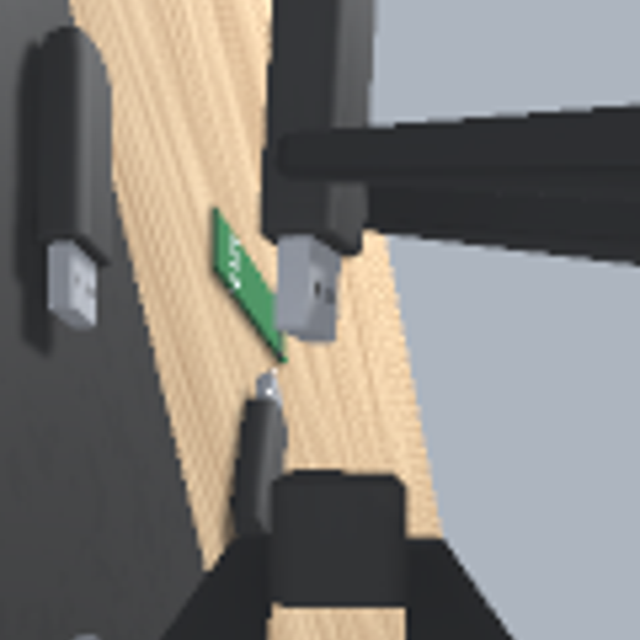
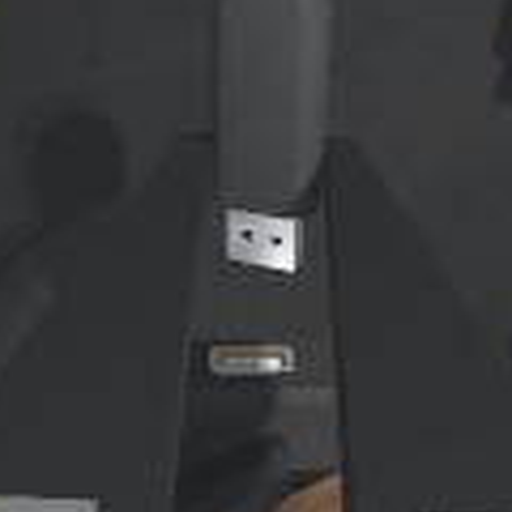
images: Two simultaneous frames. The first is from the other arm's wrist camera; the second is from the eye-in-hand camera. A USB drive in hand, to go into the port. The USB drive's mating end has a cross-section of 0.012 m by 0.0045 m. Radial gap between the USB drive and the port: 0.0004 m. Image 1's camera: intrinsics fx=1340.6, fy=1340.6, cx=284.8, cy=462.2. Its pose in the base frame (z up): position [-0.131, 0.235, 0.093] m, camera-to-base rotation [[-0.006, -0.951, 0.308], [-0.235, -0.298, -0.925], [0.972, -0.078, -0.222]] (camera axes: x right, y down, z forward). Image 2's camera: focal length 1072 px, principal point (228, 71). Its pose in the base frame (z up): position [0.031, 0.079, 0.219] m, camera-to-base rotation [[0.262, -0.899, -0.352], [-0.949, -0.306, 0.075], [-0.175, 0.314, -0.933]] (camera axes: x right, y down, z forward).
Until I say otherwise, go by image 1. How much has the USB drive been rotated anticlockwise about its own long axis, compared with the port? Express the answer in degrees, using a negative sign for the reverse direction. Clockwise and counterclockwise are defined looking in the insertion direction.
-19
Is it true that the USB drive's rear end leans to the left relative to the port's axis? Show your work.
Tip at (305, 336)
30 mm back along its center line: (318, 111)
If it were straight, that would be at (307, 110)
The difference has a component of 11.7 px to the right
At about 7.56 px/mm, that's 11.7 / 7.56 = 1.5 mm
Its rear end leans asin(1.5 / 30) = 3° that way, so its tip points to the left
Answer: No
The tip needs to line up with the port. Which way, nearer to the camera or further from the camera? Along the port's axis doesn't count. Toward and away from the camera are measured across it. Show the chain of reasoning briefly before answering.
Image 1: tip at (305, 336), port at (332, 475)
Image 2: tip at (264, 258), port at (251, 360)
Let g be the gap along the axis, d the offset away from image 1's camera, and s the offset to the right in image 1
s ≈ -3.6 mm
In image 1 it looks 18.3 mm out along the axis: 1.0 g - 0.04 d = 18.3
In image 2 it looks 1.9 mm across the axis (right is positive): 1.0 d + 0.06 s = 1.9
Solving: g = 18.4 mm, d = 2.1 mm
Answer: Nearer
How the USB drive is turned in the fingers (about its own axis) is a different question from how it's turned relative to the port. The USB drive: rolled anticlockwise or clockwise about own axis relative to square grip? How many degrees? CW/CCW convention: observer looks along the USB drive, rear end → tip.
16 degrees clockwise
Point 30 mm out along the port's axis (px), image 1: (333, 245)
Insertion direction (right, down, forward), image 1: [-0.01, 1.00, -0.05]
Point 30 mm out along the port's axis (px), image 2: (254, 210)
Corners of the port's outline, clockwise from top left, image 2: (215, 350), (287, 350), (289, 369), (215, 369)
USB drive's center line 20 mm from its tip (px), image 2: (267, 157)
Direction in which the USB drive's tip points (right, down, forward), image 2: [-0.01, 0.90, 0.44]
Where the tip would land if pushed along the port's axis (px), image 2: (262, 346)
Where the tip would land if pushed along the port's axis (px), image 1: (304, 476)
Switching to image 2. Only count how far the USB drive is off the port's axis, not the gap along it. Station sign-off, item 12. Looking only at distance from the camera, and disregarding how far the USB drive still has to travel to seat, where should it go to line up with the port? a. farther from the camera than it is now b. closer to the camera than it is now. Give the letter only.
b
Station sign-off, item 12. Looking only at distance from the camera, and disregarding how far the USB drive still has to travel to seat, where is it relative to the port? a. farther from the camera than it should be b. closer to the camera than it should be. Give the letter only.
a
